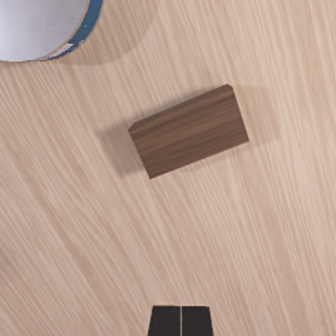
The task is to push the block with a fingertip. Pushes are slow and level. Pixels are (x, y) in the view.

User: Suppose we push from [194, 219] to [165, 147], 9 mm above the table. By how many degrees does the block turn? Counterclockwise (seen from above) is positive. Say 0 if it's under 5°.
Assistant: -29

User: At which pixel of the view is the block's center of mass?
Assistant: [188, 131]
